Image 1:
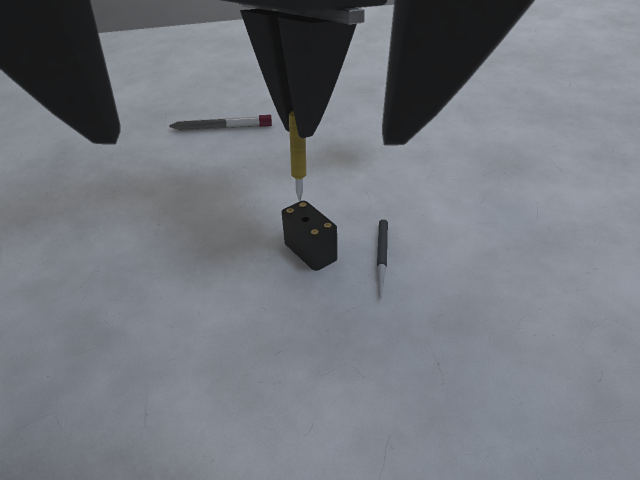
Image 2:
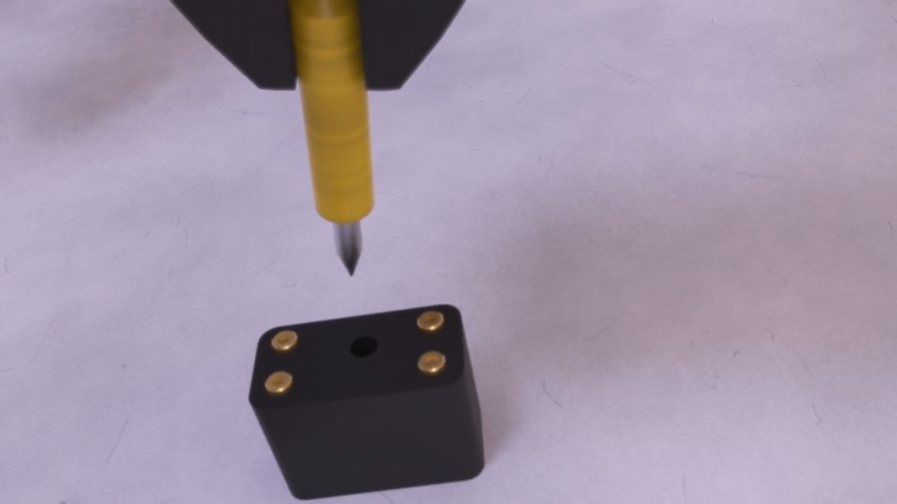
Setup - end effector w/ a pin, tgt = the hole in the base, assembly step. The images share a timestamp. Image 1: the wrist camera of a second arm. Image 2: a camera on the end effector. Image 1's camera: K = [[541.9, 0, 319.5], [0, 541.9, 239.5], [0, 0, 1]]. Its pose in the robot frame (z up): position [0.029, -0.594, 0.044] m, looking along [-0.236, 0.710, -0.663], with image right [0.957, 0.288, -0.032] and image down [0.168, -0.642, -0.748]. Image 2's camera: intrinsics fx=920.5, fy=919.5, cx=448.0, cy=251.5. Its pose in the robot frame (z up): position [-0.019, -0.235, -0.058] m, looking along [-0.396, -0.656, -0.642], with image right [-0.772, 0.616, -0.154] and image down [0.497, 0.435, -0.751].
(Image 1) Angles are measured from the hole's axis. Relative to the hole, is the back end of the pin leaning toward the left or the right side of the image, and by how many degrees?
Toward the right side, 2 degrees
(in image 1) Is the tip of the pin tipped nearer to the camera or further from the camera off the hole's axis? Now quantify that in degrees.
13° nearer
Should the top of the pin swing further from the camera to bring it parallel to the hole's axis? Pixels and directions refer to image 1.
no
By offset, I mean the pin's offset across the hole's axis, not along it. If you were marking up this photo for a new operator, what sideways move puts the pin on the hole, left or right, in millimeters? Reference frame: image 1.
Right, 2.7 mm
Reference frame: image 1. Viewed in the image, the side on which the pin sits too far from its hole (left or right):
Left
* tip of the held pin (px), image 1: (299, 201)
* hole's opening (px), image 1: (305, 219)
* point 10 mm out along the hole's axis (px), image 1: (304, 207)
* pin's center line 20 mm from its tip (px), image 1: (298, 171)
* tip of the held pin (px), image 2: (351, 274)
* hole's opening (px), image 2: (363, 346)
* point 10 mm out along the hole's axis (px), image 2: (351, 306)
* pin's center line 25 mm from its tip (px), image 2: (341, 167)
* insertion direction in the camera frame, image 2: [0.15, 0.75, 0.64]
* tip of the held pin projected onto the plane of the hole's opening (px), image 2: (369, 335)
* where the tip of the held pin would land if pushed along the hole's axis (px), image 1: (301, 220)
